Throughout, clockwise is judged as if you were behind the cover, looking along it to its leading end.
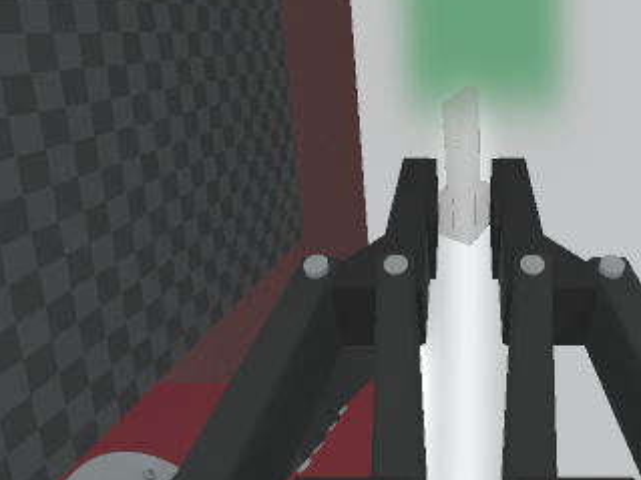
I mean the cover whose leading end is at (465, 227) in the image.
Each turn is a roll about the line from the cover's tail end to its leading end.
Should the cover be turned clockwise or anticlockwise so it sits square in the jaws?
anticlockwise
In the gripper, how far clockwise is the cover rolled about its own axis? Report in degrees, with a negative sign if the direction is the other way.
29.9
